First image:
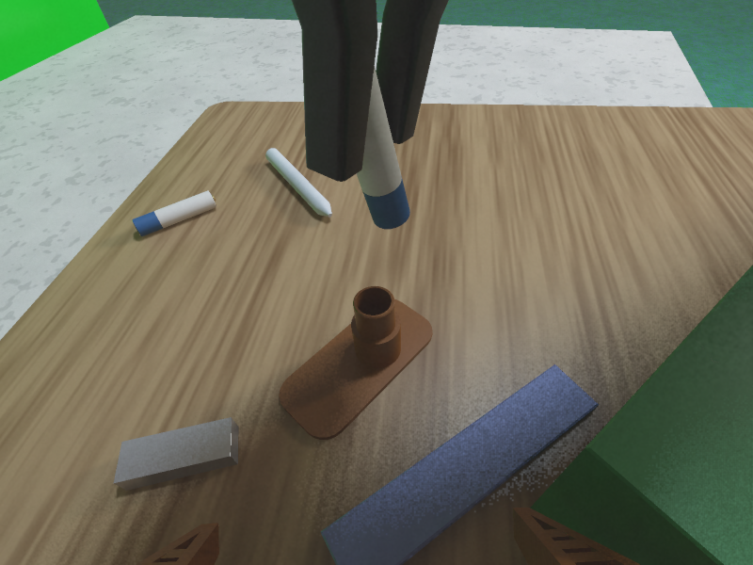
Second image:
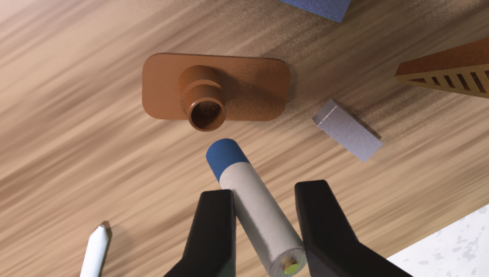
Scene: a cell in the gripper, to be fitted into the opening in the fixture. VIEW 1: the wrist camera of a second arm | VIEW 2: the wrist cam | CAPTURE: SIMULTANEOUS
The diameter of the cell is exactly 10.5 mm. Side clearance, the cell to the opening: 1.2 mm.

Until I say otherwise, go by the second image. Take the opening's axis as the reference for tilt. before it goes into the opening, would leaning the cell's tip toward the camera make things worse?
yes
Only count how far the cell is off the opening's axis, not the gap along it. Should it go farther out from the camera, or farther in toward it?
Farther out from the camera, 8.7 mm.
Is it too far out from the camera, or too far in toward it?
Too far in toward the camera, 8.7 mm.
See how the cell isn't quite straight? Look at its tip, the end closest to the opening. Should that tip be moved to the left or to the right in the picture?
Right
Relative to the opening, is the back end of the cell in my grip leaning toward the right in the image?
Yes
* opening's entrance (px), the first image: [373, 301]
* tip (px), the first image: [391, 215]
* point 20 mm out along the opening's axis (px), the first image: [370, 262]
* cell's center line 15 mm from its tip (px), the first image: [378, 173]
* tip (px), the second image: [222, 152]
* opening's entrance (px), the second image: [207, 115]
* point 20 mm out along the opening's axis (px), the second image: [214, 140]
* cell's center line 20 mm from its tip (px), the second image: [248, 195]
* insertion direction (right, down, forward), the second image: [-0.20, -0.49, 0.85]
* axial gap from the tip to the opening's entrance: 42.9 mm
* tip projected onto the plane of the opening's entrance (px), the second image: [205, 94]
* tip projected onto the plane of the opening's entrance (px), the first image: [394, 311]
